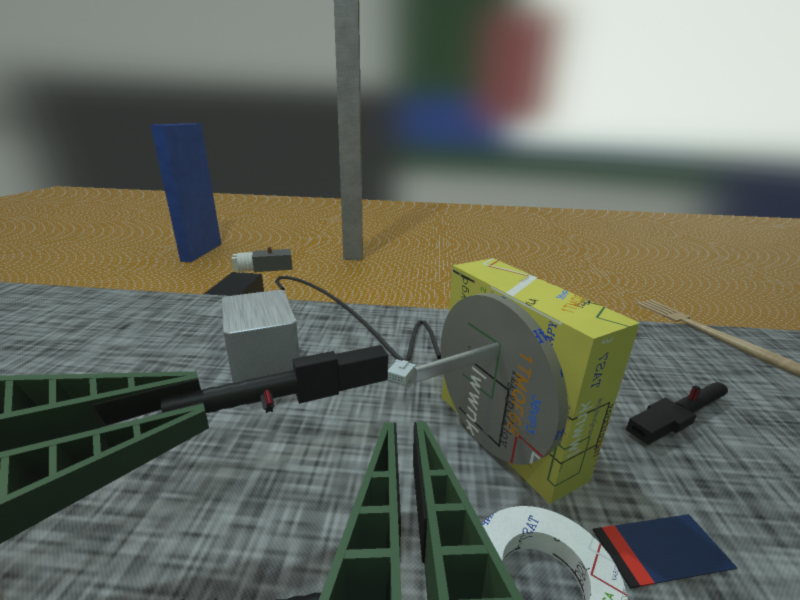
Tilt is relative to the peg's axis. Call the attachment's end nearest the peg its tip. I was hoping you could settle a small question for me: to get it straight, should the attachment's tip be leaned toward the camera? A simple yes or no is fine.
No
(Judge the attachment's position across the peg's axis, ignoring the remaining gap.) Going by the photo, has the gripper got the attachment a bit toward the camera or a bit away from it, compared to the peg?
A bit away from the camera, 9.7 mm.
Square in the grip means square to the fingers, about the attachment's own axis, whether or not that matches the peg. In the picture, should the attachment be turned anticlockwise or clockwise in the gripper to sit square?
clockwise
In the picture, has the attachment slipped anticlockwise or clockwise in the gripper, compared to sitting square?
anticlockwise
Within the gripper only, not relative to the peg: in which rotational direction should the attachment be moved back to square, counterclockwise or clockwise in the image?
Clockwise
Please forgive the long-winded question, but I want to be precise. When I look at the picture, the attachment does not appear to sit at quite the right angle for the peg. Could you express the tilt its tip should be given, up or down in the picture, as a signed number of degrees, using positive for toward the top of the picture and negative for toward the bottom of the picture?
+4°
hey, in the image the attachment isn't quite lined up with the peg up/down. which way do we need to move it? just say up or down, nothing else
down
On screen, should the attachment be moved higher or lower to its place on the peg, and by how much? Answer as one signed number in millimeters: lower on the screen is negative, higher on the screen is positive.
-8.6 mm
